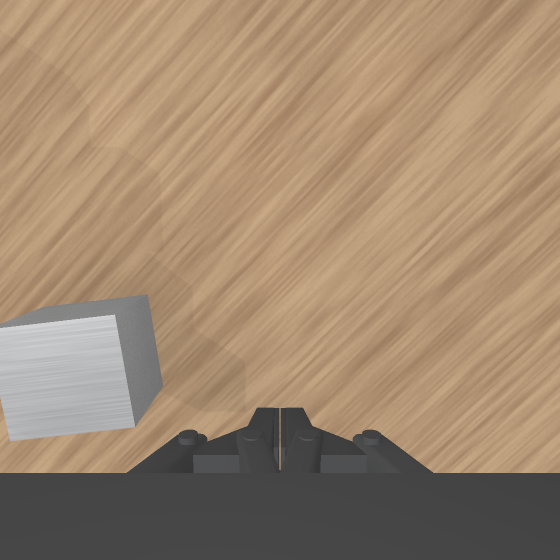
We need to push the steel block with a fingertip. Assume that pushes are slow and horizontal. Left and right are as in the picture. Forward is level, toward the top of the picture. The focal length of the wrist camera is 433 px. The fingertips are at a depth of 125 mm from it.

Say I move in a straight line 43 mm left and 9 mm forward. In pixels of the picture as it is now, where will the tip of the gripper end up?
[129, 403]

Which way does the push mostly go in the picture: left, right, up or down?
left

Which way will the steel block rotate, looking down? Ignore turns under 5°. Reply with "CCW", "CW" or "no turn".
CW

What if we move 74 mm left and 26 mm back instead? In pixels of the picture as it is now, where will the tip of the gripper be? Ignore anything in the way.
[31, 514]

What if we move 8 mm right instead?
[308, 433]
